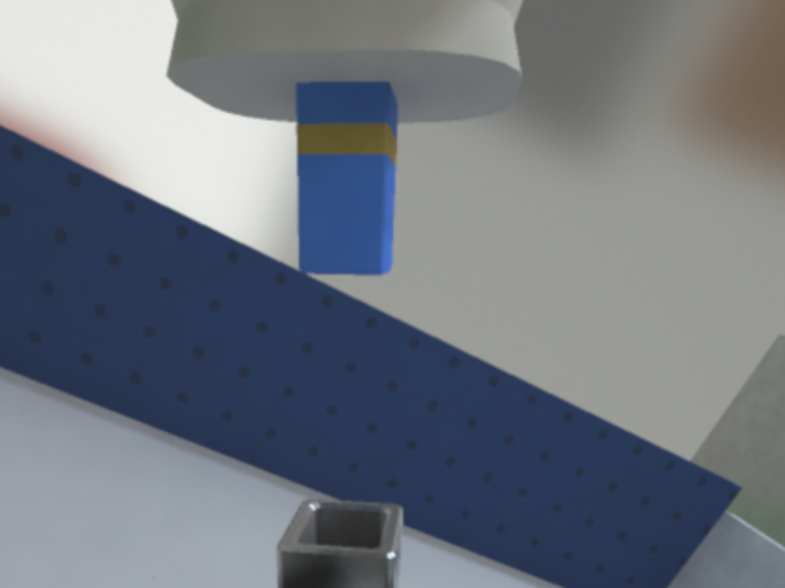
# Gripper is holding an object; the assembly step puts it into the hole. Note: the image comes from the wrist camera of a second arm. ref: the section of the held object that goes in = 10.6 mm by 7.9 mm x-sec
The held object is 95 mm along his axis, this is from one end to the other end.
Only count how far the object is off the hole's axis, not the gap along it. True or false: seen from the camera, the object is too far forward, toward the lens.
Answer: True
